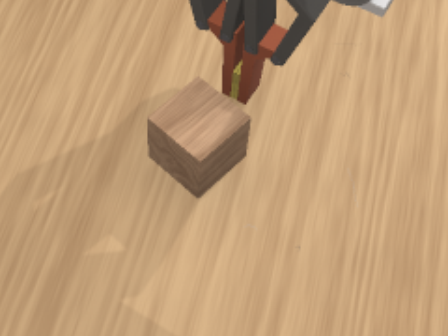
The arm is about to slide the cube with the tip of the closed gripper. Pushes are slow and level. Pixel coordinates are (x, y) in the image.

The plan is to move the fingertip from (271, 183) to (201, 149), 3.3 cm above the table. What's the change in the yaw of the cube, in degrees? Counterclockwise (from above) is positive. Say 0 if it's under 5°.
-15
